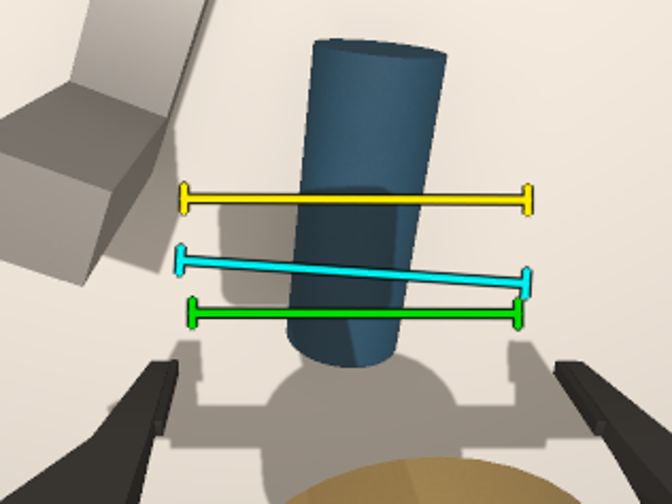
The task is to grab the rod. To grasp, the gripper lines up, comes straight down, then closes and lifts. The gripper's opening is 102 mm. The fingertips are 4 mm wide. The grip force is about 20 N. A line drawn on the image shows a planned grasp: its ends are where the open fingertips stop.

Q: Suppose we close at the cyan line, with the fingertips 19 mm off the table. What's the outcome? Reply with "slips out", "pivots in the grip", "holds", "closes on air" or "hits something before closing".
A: holds
